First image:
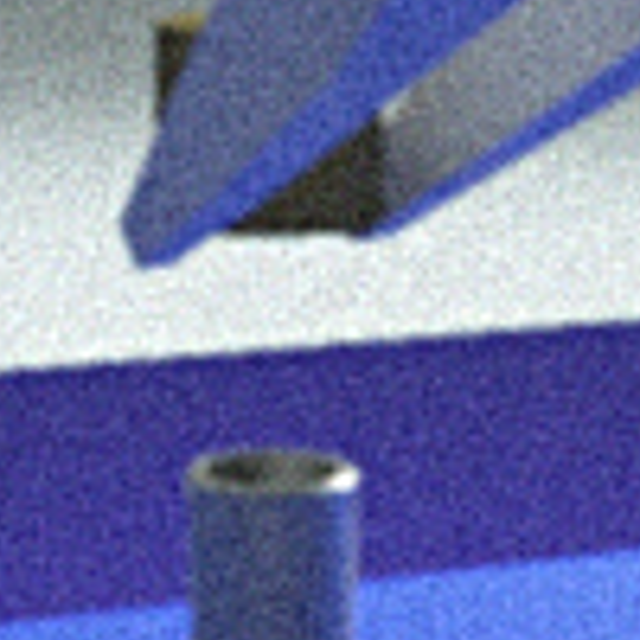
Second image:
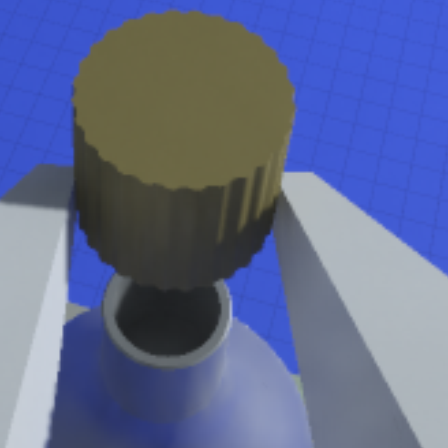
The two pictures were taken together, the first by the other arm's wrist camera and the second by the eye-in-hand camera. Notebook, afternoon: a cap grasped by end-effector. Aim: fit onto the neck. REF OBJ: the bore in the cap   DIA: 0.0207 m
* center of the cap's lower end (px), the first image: [270, 220]
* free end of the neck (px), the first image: [270, 469]
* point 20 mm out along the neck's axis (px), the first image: [270, 304]
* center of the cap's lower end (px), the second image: [175, 200]
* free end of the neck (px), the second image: [167, 306]
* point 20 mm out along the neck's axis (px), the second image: [172, 238]
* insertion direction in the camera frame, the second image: [-0.04, 0.66, 0.75]
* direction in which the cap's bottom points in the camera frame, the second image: [-0.04, 0.66, 0.75]
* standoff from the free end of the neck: 30.0 mm
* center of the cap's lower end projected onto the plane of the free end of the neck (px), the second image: [166, 307]
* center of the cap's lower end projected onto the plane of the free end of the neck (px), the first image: [270, 470]
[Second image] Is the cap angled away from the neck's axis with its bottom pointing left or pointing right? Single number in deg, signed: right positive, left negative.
0
